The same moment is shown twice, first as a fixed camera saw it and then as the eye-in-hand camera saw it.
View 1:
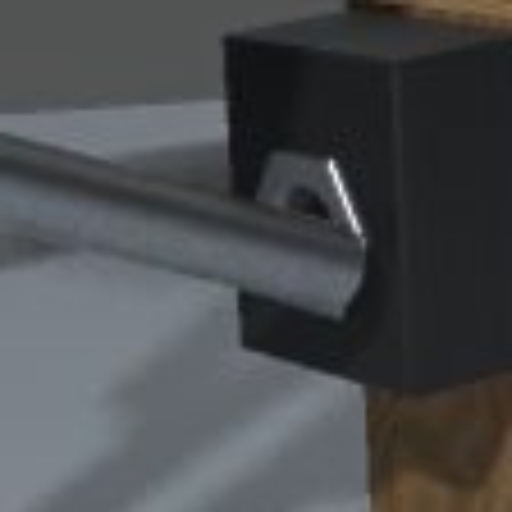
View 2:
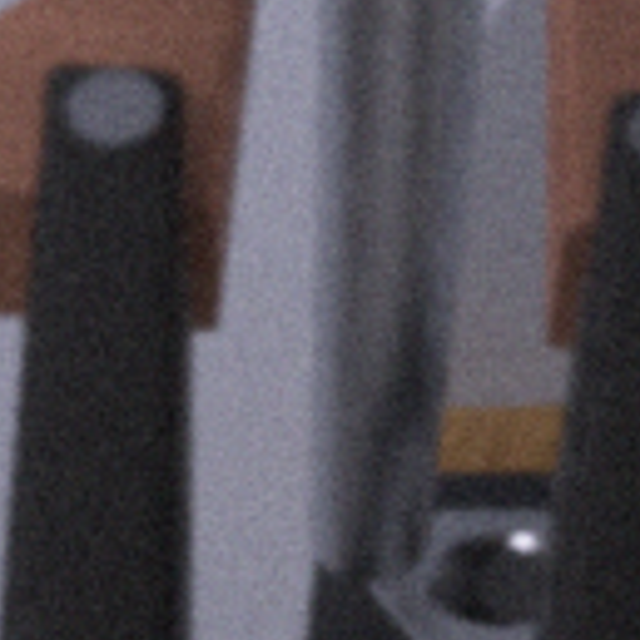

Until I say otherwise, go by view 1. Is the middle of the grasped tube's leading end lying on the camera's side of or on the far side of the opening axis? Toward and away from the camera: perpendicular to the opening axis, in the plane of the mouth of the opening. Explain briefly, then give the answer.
View 1: leading end at (336, 267), opening at (303, 234)
View 2: leading end at (369, 530), opening at (501, 579)
Let g be the gap along the axis, d the offset away from view 1's camera, and s the offset downward in view 1
s ≈ 5.5 mm
In view 1 it looks -3.2 mm out along the axis: 0.79 g + 0.61 d - 0.01 s = -3.2
In view 2 it looks -12.6 mm across the axis (right is positive): 0.95 d - 0.32 s = -12.6
Solving: g = 4.8 mm, d = -11.4 mm
=> camera's side
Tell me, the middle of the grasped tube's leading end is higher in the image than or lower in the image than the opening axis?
lower
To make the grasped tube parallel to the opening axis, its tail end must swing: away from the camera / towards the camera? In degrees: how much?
away, 4°
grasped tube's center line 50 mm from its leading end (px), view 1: (26, 187)
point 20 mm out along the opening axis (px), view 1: (188, 263)
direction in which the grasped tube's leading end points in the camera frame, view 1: [0.82, 0.20, 0.54]
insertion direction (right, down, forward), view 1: [0.82, -0.20, 0.54]
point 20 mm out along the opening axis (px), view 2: (505, 413)
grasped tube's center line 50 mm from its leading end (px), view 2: (389, 225)
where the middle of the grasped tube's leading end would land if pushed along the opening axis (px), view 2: (370, 568)
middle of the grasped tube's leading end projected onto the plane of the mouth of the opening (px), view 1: (363, 260)
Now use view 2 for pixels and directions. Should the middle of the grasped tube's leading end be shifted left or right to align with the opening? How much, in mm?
right, 12.5 mm
